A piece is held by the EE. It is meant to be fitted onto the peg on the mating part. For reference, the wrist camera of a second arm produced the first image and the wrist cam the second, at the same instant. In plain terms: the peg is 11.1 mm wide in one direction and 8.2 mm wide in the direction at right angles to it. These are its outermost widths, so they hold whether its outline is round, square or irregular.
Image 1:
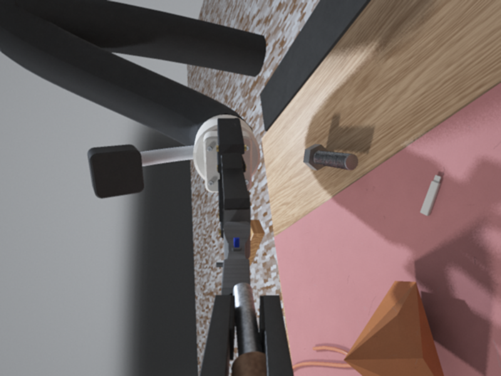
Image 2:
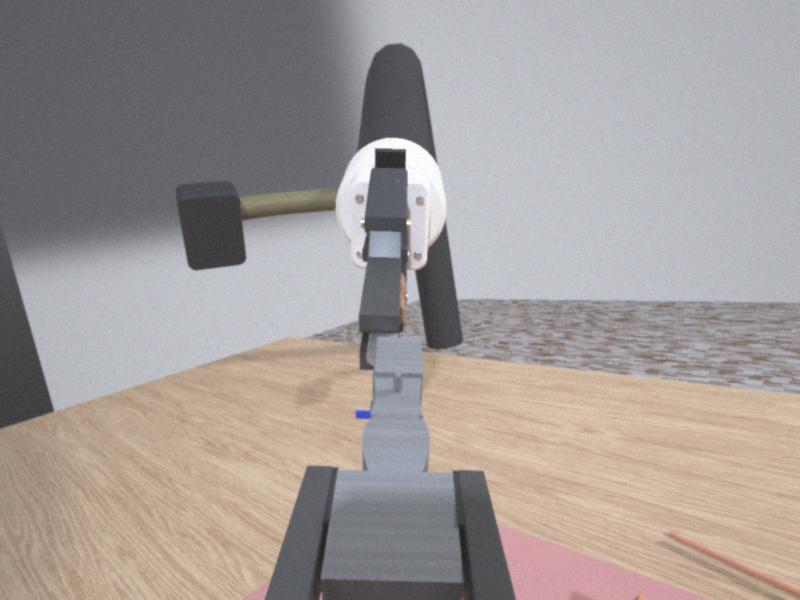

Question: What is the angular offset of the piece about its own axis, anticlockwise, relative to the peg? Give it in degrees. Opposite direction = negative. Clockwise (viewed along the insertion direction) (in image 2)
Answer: 0.0

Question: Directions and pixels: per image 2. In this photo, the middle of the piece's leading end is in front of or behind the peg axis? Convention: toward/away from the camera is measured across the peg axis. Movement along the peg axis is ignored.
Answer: In front

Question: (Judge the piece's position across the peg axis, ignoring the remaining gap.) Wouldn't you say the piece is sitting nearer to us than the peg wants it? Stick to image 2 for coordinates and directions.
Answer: Yes

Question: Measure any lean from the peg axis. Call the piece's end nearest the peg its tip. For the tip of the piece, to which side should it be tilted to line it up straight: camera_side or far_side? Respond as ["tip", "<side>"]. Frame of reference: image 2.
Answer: ["tip", "far_side"]

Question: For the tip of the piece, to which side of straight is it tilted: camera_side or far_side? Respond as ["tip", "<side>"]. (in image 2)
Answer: ["tip", "camera_side"]

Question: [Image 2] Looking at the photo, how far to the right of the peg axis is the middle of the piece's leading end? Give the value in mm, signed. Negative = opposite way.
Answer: +5.9

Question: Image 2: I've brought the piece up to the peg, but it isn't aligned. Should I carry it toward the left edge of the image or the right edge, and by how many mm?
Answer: The left edge, 5.9 mm

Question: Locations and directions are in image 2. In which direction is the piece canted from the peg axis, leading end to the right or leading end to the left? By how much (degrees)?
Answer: Left, 0.3 degrees

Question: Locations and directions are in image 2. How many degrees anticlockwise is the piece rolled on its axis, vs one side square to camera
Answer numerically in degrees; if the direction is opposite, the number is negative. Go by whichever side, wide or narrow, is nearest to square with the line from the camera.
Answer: -0.1
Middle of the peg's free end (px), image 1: [242, 293]
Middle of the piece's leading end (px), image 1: [236, 302]
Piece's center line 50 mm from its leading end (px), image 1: [237, 241]
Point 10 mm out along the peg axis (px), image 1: [240, 278]
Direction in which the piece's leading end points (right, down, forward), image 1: [0.03, 0.39, -0.92]
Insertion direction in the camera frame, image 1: [0.11, 0.39, -0.91]
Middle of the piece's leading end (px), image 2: [398, 352]
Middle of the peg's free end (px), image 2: [381, 357]
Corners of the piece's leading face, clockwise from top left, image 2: [376, 336], [421, 337], [420, 368], [376, 366]
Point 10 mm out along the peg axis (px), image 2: [380, 371]
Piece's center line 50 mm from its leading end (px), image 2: [395, 454]
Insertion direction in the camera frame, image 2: [0.01, -0.40, 0.92]
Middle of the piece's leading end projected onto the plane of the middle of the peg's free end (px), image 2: [398, 350]
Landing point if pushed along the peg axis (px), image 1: [236, 304]
